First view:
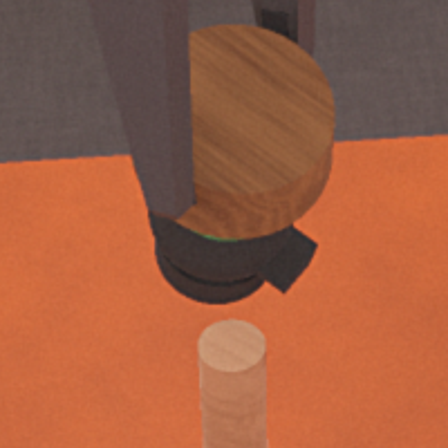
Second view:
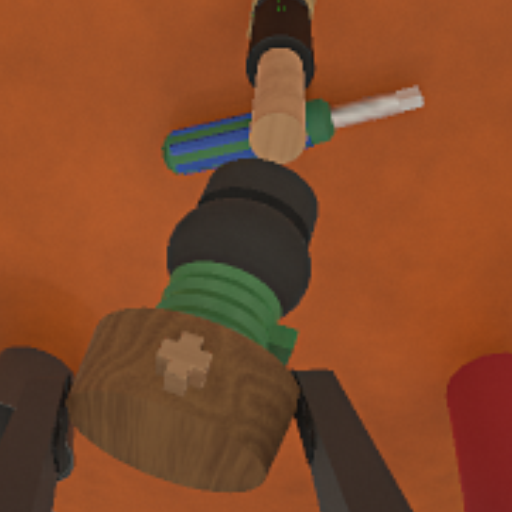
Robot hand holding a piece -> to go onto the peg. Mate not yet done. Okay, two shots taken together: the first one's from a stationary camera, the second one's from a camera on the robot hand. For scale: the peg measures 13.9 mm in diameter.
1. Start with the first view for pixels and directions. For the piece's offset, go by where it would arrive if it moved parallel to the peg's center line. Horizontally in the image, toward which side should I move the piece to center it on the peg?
The right.
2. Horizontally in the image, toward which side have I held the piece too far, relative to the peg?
The left.
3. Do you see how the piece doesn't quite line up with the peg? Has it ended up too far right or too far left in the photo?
It's ended up too far left.
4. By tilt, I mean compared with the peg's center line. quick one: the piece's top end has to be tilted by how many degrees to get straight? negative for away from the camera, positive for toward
-17°
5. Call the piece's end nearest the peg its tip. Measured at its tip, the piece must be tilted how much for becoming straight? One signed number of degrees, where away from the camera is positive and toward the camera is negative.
-17°
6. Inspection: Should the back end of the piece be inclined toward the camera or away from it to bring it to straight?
The back end should be inclined 17° away from the camera.
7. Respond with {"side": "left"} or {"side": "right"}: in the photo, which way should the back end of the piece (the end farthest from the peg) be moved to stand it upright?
{"side": "left"}
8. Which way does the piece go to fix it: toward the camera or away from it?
Away from the camera, 1.3 mm.
